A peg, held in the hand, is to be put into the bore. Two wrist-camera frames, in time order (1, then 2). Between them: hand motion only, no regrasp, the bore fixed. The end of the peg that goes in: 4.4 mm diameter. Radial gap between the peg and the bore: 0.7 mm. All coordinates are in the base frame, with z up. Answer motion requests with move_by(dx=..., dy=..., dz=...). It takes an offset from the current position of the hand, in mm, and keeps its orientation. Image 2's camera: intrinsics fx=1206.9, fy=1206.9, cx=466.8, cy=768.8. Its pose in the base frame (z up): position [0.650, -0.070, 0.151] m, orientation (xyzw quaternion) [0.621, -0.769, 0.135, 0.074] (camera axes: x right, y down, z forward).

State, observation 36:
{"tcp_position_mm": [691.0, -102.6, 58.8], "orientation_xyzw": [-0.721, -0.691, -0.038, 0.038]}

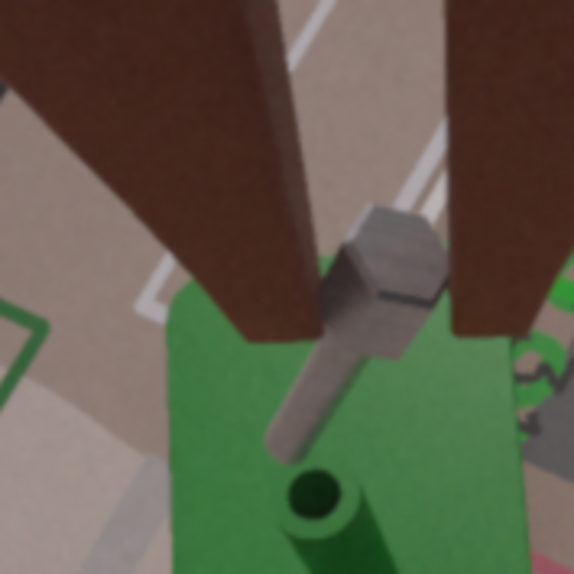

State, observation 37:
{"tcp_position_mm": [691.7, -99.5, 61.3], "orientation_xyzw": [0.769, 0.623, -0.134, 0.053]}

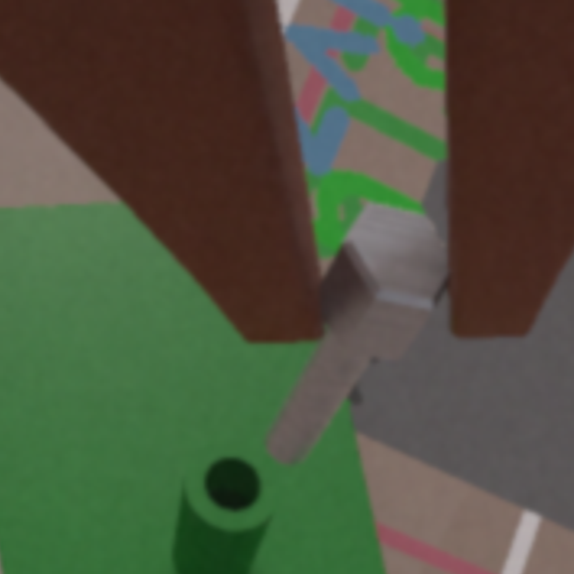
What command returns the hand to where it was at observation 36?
move_by(dx=-0.7, dy=-3.1, dz=-2.5)

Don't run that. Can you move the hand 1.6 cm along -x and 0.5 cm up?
move_by(dx=-16.0, dy=0.0, dz=5.0)

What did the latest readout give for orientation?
[0.769, 0.623, -0.134, 0.053]
